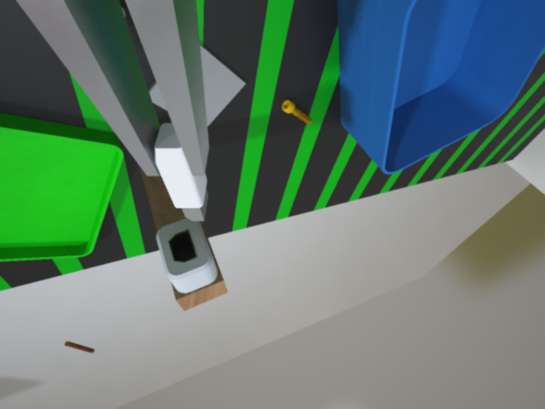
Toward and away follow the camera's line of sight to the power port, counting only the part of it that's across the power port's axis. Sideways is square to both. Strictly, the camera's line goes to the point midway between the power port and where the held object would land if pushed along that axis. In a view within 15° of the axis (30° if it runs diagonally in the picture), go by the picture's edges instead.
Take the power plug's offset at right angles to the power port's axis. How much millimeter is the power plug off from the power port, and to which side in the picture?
13.5 mm to the right

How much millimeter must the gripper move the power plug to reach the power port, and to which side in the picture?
13.5 mm to the left

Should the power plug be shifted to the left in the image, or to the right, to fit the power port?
It should be shifted to the left.

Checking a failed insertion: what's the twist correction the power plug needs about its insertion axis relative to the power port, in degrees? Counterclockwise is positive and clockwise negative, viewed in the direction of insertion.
24.3°

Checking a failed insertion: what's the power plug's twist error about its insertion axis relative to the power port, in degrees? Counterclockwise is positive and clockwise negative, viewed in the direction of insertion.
-24.3°

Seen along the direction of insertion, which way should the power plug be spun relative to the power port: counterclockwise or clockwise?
It should be spun counterclockwise.

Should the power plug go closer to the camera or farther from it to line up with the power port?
Closer

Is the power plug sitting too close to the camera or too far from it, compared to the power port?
Too far

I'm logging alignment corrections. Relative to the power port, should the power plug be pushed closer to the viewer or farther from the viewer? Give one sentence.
It should be pushed closer to the viewer.
